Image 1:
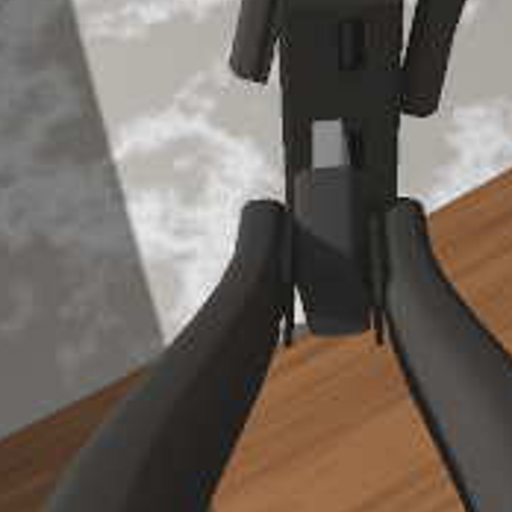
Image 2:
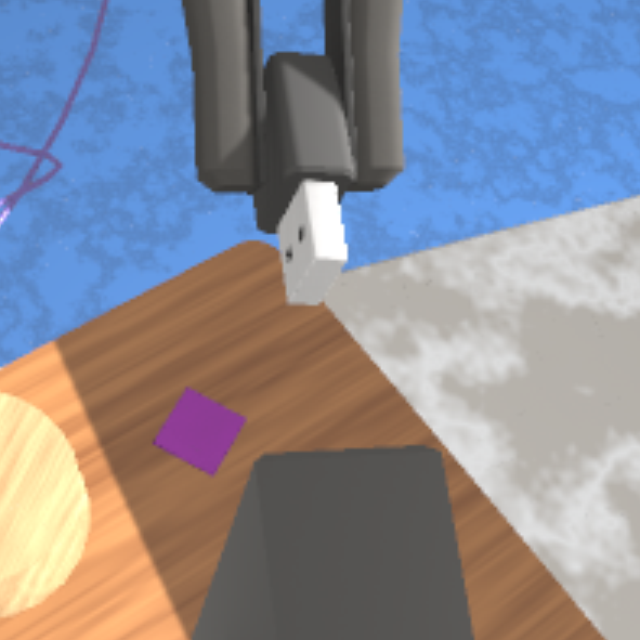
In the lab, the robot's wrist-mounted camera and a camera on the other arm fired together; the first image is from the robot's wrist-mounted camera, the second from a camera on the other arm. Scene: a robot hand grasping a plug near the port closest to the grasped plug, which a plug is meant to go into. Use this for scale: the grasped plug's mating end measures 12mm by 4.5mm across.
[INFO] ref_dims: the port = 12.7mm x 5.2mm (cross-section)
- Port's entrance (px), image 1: (352, 46)
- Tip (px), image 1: (332, 146)
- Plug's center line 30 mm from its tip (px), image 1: (334, 293)
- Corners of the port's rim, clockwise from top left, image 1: (337, 18), (367, 18), (366, 73), (337, 73)
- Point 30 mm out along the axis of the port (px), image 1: (356, 168)
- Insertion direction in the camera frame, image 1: [0.00, -0.62, 0.78]
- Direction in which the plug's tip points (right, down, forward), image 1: [0.00, -0.62, 0.78]
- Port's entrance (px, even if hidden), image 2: (313, 478)
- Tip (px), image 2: (317, 282)
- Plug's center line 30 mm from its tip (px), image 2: (288, 97)
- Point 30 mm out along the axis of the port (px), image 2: (283, 265)
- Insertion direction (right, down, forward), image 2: [0.13, 0.92, -0.36]
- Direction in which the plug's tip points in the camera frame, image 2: [0.13, 0.92, -0.36]
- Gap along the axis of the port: 26.4 mm
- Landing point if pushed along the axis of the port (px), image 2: (346, 472)
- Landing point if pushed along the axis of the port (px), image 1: (331, 40)
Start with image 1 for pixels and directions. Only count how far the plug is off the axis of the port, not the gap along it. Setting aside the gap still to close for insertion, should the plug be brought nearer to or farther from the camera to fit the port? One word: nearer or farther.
farther
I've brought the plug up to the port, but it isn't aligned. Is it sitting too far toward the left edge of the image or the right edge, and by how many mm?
The left edge, 3.7 mm
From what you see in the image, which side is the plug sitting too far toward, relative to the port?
The left
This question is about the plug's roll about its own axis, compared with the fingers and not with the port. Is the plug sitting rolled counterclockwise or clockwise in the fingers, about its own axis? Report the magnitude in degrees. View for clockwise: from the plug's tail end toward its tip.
Counterclockwise, 8 degrees
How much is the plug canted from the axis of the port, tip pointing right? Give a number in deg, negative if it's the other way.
0
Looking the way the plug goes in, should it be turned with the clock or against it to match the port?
With it
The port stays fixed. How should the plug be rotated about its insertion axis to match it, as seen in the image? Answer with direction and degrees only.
clockwise 8 degrees
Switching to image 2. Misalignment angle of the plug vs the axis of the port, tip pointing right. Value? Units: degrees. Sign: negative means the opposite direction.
0
